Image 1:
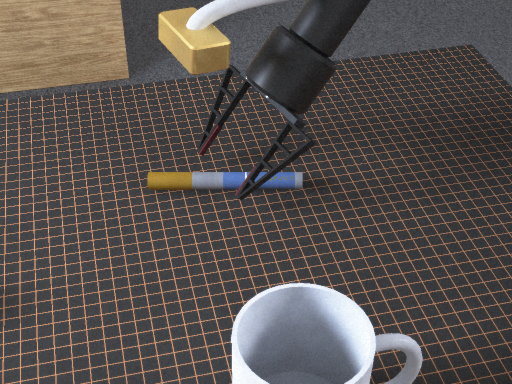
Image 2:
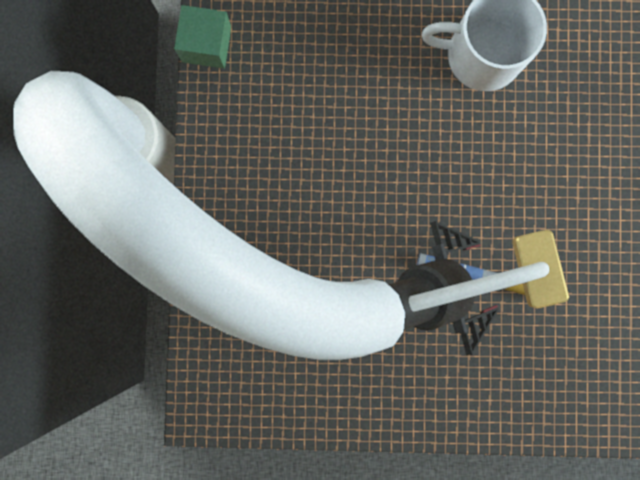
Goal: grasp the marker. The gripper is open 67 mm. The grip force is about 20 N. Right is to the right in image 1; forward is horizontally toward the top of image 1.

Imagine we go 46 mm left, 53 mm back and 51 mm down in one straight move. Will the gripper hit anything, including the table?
Yes
